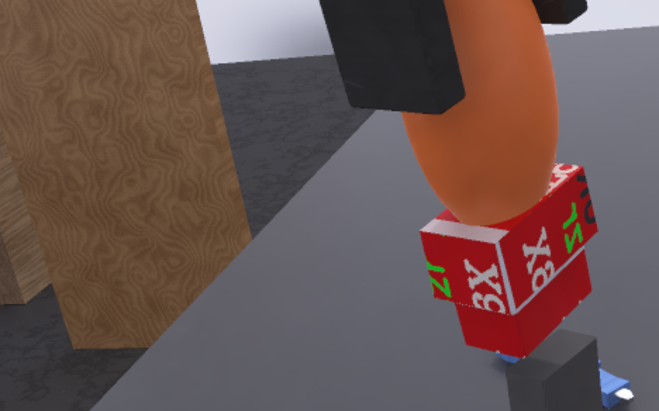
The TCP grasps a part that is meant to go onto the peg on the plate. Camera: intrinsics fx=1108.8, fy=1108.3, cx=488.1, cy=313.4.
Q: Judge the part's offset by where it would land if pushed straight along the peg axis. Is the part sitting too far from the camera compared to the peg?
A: No
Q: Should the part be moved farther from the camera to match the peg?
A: Yes
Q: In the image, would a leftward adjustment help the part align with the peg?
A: No
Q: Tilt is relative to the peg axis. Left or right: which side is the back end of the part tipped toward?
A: Left
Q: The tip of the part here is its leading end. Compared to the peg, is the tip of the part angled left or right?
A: Right.
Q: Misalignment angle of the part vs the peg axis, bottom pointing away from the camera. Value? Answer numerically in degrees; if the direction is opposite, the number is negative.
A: +6
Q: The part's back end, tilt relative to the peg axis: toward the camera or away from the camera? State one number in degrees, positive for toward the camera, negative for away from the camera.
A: +6
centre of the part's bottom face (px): (530, 317)
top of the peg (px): (551, 353)
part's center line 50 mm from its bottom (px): (477, 86)
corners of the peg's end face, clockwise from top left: (503, 371), (559, 328), (597, 336), (543, 381)
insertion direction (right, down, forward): [0.12, 0.89, 0.44]
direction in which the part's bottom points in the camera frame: [0.21, 0.83, 0.53]
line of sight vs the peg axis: 62 deg
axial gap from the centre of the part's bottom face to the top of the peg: 0.9 cm
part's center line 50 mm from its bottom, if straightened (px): (500, 73)
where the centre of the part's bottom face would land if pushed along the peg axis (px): (534, 358)
